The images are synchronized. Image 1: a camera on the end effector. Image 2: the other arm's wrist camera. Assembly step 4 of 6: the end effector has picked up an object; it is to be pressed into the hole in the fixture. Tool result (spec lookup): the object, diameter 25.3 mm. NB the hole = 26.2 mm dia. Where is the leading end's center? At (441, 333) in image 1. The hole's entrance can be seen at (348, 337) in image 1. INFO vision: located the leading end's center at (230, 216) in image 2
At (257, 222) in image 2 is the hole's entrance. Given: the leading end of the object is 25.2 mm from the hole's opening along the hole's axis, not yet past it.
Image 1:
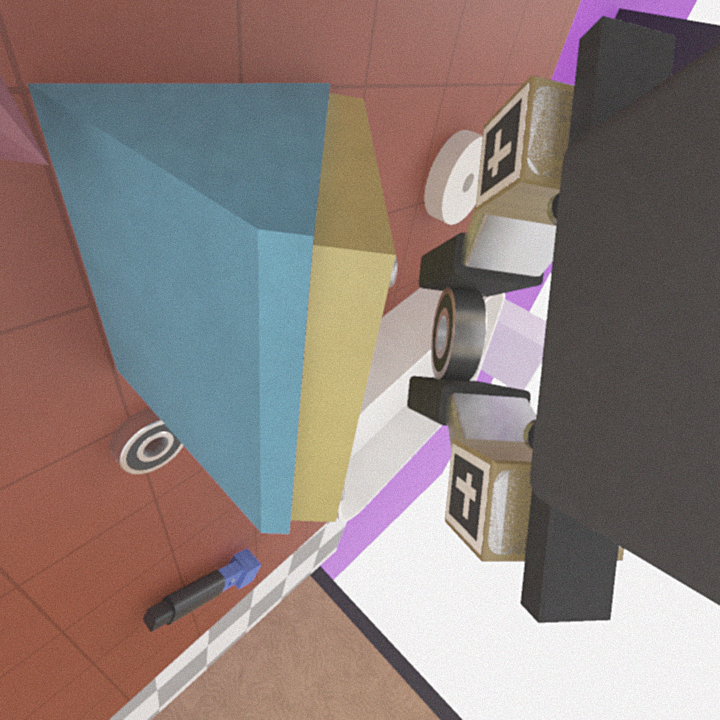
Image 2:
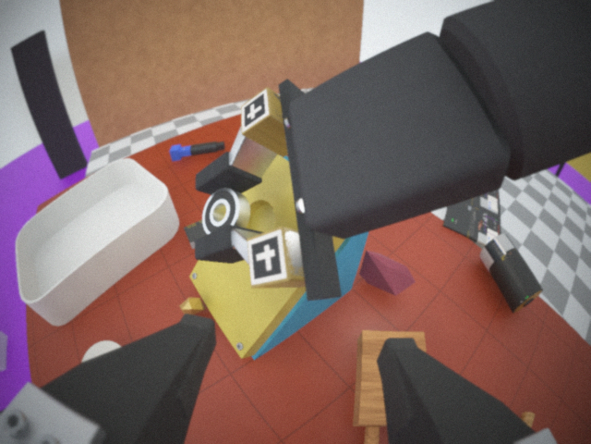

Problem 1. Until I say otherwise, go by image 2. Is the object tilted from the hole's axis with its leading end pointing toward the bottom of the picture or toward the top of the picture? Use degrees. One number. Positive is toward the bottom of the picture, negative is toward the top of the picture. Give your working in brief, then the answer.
Leading end at (230, 216)
10 mm back along its center line: (216, 211)
If it were straight, that would be at (215, 211)
The difference has a component of 0.7 px toward the top of the picture
At about 2.12 px/mm, that's 0.7 / 2.12 = 0.3 mm
Its rear end leans asin(0.3 / 10) = 2° that way, so its leading end points toward the bottom of the picture
Final answer: 2
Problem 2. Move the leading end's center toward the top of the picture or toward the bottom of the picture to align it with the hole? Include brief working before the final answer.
Leading end at (230, 216), hole at (257, 222)
Gap along the axis ≈ 25.2 mm
Pushed straight in, it lands at (263, 225)
Its miss has a component of 2.1 px toward the bottom of the picture
Scale that way ≈ 1.74 px/mm
Offset = 2.1 / 1.74 = 1.2 mm
Final answer: up
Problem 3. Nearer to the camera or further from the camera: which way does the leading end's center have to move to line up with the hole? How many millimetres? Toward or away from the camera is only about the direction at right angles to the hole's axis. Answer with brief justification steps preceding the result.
Image 2: leading end at (230, 216), hole at (257, 222)
Image 1: leading end at (441, 333), hole at (348, 337)
Let g be the gap along the axis, d the offset away from image 2's camera, and s the offset downward in image 2
s ≈ 1.2 mm
In image 2 it looks 13.5 mm out along the axis: 0.69 g + 0.72 d = 13.5
In image 1 it looks 25.4 mm out along the axis: 1.0 g - 0.08 d - 0.05 s = 25.4
Solving: g = 25.0 mm, d = -5.2 mm
Final answer: 5.2 mm further
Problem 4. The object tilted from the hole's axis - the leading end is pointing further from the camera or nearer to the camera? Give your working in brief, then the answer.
Leading end at (230, 216)
10 mm back along its center line: (216, 211)
If it were straight, that would be at (215, 211)
The difference has a component of 0.8 px nearer to the camera
At about 1.26 px/mm, that's 0.8 / 1.26 = 0.6 mm
Its rear end leans asin(0.6 / 10) = 3° that way, so its leading end points further from the camera
Final answer: further
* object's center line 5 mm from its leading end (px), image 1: (459, 335)
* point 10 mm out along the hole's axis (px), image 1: (383, 341)
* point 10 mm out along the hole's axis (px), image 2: (245, 218)
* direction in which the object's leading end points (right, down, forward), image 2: [0.50, 0.21, 0.84]
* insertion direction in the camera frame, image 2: [0.56, 0.19, 0.81]
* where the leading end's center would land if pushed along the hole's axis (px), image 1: (351, 324)
